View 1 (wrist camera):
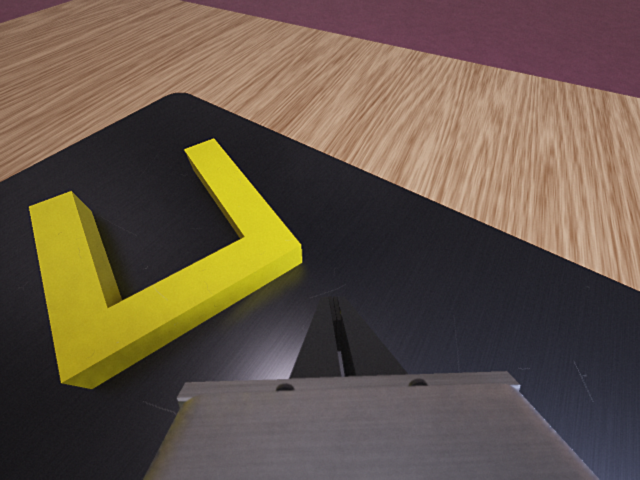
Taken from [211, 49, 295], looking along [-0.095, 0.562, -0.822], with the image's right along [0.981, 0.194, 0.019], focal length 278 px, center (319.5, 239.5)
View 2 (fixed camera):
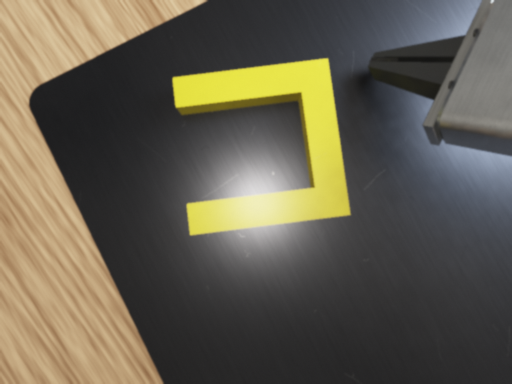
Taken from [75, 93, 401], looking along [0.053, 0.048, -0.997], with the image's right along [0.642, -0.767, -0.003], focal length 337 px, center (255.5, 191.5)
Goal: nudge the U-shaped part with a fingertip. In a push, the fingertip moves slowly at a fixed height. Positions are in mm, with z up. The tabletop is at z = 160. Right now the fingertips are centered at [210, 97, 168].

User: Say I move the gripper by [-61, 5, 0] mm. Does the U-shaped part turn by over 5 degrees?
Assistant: No.

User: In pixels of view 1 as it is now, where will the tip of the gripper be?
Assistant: [215, 277]

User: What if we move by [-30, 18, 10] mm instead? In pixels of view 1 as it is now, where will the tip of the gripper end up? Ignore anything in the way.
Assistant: [280, 256]
